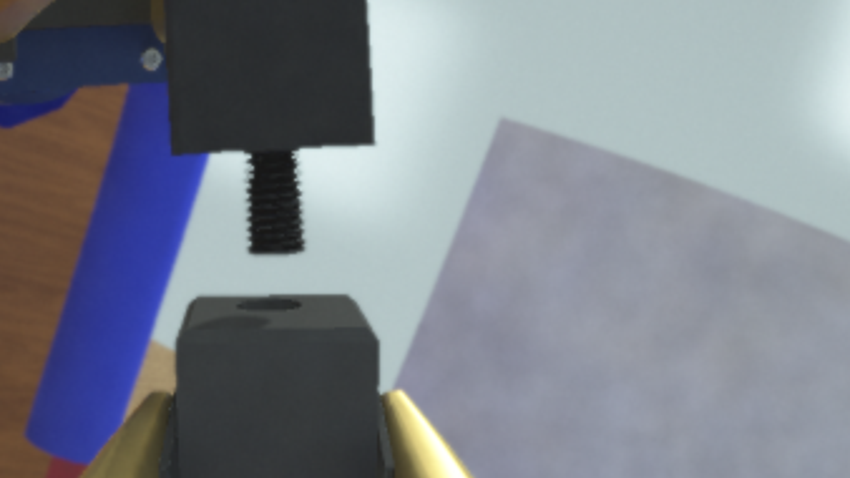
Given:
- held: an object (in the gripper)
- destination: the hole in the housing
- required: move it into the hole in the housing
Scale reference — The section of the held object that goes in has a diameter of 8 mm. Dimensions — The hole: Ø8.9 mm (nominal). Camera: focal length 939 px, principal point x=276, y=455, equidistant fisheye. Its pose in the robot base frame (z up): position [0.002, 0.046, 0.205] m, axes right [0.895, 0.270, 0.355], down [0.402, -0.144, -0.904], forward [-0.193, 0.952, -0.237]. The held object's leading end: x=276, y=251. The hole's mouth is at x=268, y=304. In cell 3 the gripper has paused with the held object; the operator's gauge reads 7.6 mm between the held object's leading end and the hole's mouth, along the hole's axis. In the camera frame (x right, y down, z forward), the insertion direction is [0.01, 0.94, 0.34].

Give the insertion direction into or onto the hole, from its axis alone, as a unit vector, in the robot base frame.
[0.32, 0.19, -0.93]

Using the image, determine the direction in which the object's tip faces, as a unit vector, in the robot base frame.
[0.35, 0.21, -0.91]

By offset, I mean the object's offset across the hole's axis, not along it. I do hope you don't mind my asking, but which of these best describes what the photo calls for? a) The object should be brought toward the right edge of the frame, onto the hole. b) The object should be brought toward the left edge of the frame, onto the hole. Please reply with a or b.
b

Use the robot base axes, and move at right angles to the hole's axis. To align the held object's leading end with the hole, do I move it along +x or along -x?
-x

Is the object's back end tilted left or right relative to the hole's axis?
Left

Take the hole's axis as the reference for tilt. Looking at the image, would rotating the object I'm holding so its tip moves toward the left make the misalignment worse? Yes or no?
No

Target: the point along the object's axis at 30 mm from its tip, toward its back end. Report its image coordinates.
x=265, y=25

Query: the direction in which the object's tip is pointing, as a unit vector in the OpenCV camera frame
[0.05, 0.93, 0.35]

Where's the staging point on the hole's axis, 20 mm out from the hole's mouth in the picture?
x=267, y=157

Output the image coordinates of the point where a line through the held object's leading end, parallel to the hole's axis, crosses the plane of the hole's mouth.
x=277, y=307
